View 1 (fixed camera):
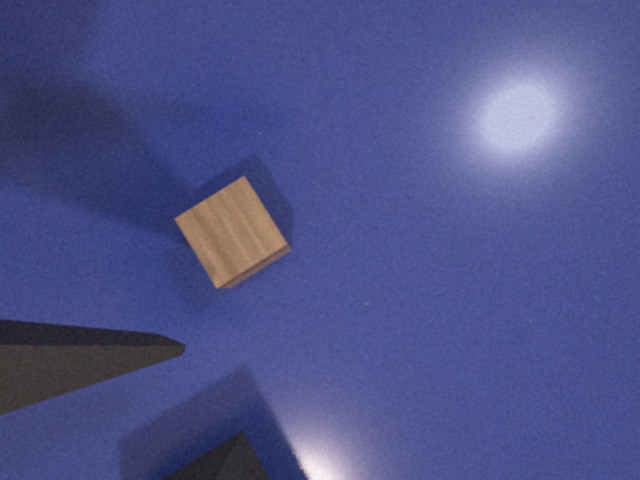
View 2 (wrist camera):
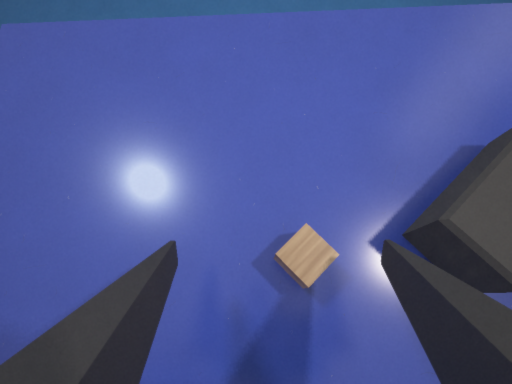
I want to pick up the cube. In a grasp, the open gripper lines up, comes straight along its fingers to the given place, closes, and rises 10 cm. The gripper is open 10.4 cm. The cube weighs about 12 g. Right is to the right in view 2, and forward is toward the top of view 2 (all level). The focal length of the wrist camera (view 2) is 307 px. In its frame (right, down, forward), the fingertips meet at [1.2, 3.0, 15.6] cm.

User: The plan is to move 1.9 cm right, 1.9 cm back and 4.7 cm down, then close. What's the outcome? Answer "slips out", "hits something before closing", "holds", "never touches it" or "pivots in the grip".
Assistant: slips out

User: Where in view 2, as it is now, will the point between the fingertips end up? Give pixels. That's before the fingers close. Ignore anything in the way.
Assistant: [304, 290]

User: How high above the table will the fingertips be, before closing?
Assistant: 1.1 cm
